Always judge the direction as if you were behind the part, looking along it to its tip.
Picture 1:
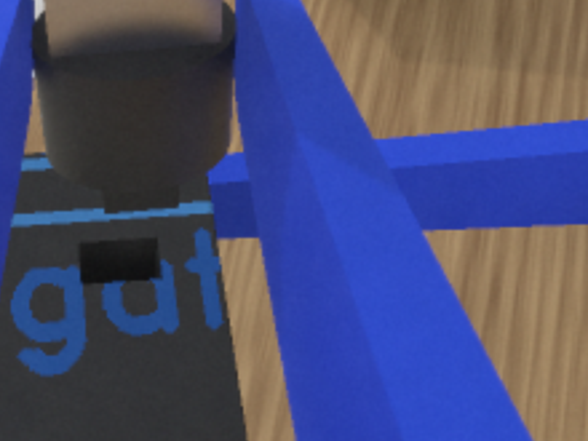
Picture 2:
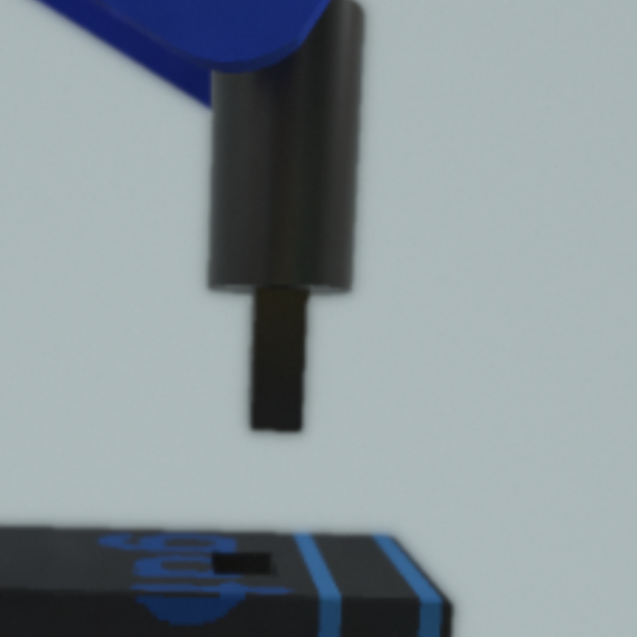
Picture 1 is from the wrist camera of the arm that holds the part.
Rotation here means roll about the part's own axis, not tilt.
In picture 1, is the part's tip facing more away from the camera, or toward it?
away
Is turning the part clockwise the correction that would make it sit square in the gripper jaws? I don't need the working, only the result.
yes
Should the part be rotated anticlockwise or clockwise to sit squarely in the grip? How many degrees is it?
clockwise, 5.4°
